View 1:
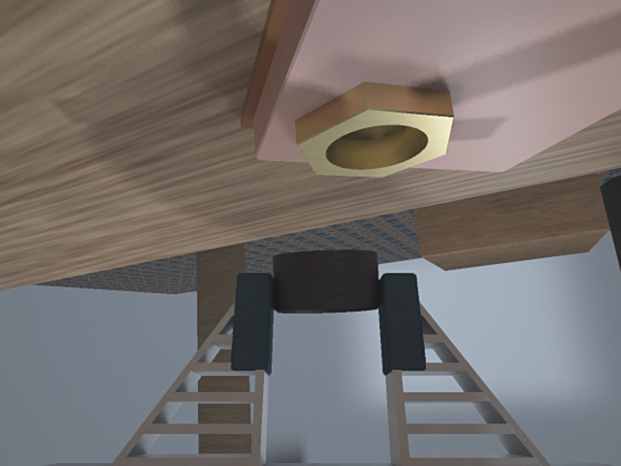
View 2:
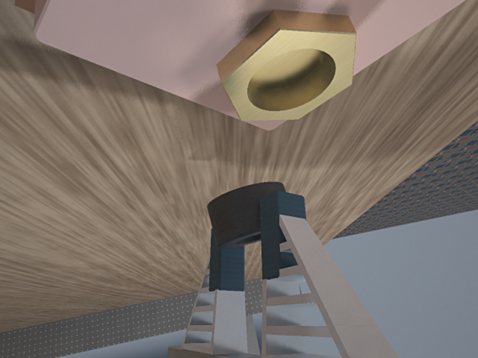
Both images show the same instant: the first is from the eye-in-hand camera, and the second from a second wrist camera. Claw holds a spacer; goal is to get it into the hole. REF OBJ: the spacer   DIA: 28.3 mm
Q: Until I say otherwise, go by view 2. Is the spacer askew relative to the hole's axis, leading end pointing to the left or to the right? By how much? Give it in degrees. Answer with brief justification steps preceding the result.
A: Leading end at (245, 197)
10 mm back along its center line: (253, 224)
If it were straight, that would be at (251, 224)
The difference has a component of 1.5 px to the right
At about 2.88 px/mm, that's 1.5 / 2.88 = 0.5 mm
Its back end leans asin(0.5 / 10) = 3° that way, so its leading end points to the left
So: left, 3°
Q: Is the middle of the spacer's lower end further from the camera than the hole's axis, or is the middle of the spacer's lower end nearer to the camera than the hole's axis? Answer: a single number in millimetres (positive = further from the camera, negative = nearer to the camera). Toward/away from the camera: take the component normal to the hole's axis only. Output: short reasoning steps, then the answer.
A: View 2: leading end at (245, 197), hole at (291, 83)
View 1: leading end at (324, 255), hole at (376, 149)
Let g be the gap along the axis, d the offset away from view 2's camera, and s the offset to the right in view 2
s ≈ -26.9 mm
In view 2 it looks 31.0 mm out along the axis: 0.81 g + 0.58 d + 0.08 s = 31.0
In view 1 it looks -17.0 mm across the axis (right is positive): -0.88 d + 0.48 s = -17.0
Solving: g = 37.6 mm, d = 4.6 mm
So: 4.6
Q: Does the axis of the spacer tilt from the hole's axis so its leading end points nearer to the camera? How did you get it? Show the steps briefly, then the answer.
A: If it were straight, the spacer would be seen about 71° from end-on
It's seen about 76° from end-on
Its back end leans 76 - 71 = 5° further from the camera, so its leading end points nearer to the camera
So: yes
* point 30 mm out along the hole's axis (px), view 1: (386, 237)
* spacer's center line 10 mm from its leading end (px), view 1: (326, 292)
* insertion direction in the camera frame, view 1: [-0.08, -0.97, 0.24]
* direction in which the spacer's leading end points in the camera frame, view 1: [-0.04, -0.99, 0.14]
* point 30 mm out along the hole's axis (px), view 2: (314, 152)
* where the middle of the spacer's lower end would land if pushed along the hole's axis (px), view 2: (226, 111)
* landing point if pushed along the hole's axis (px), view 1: (314, 128)
